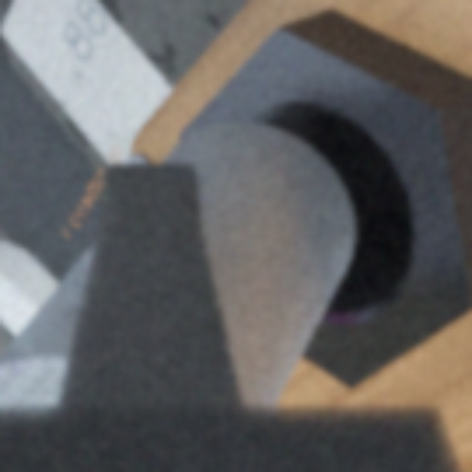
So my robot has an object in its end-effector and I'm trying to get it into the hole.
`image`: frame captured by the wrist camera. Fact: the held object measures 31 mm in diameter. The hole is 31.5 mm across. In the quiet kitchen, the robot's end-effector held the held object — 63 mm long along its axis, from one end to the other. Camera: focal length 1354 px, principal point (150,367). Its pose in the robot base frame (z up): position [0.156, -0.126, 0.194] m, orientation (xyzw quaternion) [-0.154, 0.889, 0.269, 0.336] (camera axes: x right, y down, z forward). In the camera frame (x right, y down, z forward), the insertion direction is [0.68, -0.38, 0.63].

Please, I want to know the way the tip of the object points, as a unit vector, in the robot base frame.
[0.37, -0.03, -0.93]
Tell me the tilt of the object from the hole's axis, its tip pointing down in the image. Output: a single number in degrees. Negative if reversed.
-16
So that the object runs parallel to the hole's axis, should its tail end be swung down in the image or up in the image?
up
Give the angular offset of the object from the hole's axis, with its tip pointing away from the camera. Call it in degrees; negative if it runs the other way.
+15
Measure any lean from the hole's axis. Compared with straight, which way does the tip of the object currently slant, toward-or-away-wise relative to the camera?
Away from the camera
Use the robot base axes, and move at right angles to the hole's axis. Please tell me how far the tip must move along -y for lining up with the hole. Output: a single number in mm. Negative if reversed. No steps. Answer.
+1.1
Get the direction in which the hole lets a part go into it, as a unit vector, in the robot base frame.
[0.00, 0.00, -1.00]
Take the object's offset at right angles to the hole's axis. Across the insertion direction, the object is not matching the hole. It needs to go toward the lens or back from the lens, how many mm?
Toward the lens, 5.3 mm.
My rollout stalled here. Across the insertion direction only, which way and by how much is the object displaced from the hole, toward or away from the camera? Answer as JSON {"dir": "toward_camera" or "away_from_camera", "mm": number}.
{"dir": "away_from_camera", "mm": 5.3}
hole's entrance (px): (315,216)
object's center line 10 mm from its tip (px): (229,253)
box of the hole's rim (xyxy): [233, 111, 406, 316]
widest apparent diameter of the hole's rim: 214 px
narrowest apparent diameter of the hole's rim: 161 px
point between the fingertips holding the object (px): (150,340)
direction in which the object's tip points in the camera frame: [0.36, -0.54, 0.76]
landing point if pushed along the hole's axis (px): (280,206)
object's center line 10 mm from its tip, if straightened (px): (206,242)
